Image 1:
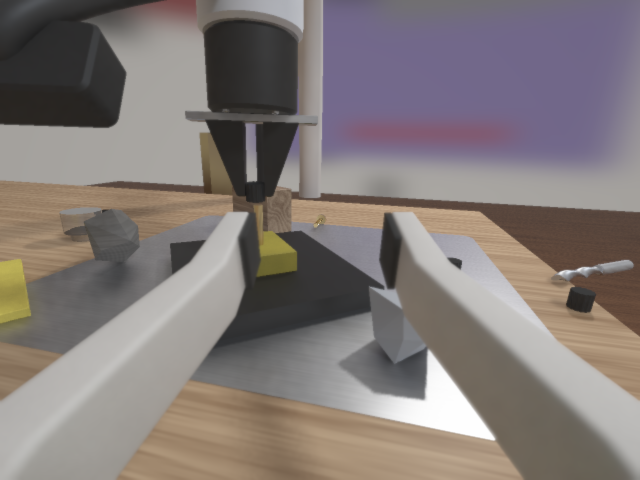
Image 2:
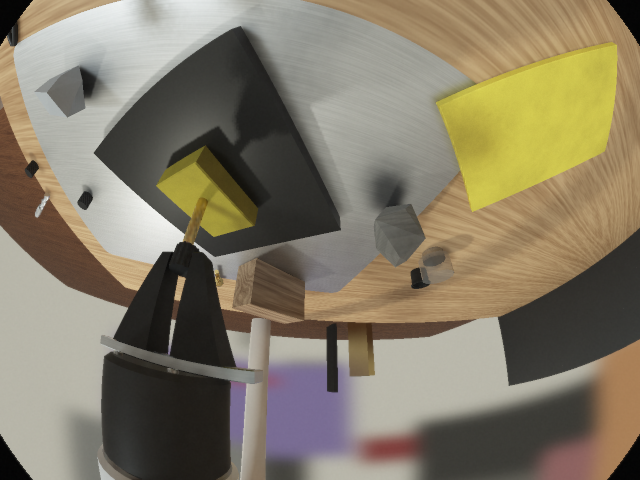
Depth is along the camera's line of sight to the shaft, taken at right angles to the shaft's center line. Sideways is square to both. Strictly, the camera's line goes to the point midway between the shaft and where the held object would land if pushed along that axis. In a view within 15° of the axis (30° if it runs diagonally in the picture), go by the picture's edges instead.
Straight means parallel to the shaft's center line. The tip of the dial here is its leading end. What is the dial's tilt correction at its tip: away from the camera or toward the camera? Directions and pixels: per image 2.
The tip needs 4° toward the camera.
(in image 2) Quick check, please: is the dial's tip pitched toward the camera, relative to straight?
No
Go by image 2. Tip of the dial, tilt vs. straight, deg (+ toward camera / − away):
-4°
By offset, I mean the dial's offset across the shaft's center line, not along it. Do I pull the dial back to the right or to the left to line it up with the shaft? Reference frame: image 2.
left
